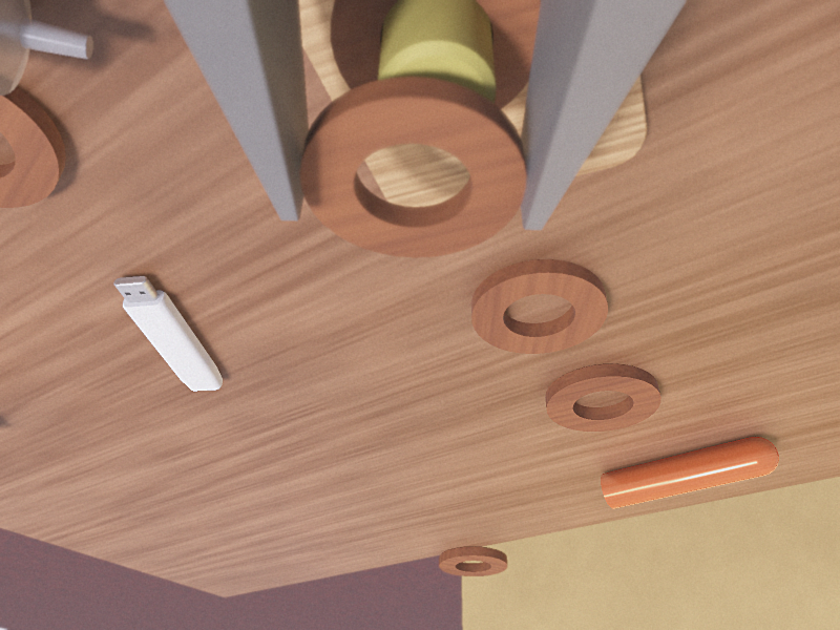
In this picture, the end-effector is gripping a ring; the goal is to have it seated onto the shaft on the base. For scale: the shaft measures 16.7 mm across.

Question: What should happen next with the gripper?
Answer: Tilt the ring's tail end 4 degrees towards the camera, pivoting on its leading end. Move the ring 3.0 mm right and 9.8 mm towards the camera. Then slide it straight on.
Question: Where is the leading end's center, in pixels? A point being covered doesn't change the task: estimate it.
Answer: (413, 167)
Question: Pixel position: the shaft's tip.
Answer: (436, 100)
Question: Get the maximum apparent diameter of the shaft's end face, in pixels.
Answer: 100
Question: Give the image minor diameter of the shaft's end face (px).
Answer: 85
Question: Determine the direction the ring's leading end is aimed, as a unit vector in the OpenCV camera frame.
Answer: [0.03, -0.83, 0.55]
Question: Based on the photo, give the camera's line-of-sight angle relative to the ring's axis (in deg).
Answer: 45
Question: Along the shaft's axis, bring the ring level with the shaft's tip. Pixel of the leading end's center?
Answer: (414, 155)
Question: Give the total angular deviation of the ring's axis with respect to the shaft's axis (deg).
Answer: 4
